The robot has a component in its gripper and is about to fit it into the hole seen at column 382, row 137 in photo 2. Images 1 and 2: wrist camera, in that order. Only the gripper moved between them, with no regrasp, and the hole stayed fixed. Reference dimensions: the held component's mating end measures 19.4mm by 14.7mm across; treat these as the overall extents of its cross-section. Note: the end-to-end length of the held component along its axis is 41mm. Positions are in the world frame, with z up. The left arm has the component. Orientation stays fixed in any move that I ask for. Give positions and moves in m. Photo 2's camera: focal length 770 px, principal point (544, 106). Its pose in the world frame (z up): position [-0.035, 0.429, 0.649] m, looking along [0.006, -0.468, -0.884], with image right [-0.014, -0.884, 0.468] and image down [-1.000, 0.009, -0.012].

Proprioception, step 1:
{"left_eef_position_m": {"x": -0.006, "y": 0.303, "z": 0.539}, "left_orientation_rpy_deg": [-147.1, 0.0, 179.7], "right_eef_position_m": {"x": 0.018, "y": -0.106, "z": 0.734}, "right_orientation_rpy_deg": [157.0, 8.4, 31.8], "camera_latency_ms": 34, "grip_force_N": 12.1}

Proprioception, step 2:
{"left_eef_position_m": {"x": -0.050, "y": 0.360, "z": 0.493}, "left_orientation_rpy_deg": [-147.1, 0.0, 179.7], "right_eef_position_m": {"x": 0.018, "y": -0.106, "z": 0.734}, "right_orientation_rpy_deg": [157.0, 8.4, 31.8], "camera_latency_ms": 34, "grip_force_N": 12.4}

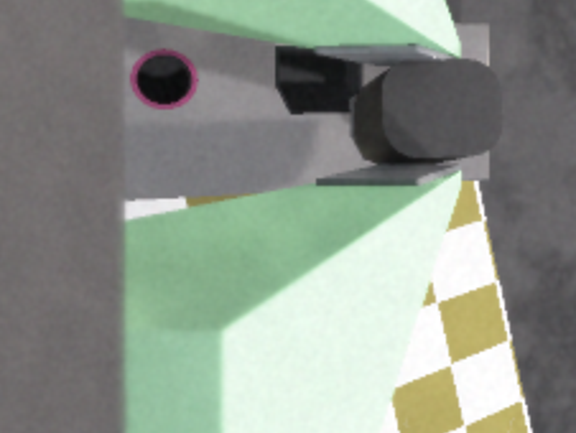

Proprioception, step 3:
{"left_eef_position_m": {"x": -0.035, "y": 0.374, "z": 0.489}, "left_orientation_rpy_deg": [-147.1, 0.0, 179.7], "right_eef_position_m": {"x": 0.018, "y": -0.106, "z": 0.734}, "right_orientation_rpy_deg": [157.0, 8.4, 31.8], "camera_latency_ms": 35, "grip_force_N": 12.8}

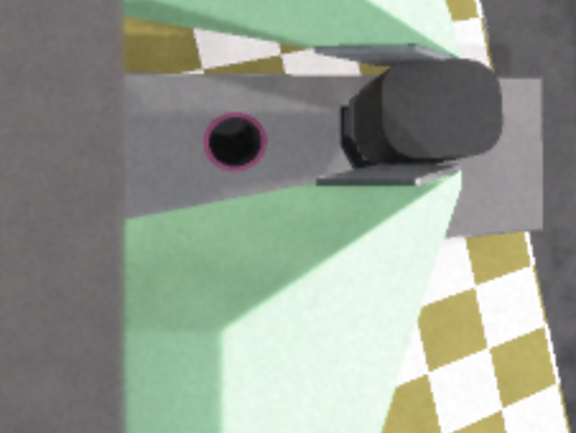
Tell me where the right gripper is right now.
{"x": 0.018, "y": -0.106, "z": 0.734}
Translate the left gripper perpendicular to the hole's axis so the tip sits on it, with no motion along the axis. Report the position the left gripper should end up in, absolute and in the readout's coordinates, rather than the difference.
{"x": -0.037, "y": 0.373, "z": 0.489}
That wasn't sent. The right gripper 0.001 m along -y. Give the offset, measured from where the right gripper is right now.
{"x": 0.000, "y": -0.001, "z": 0.000}
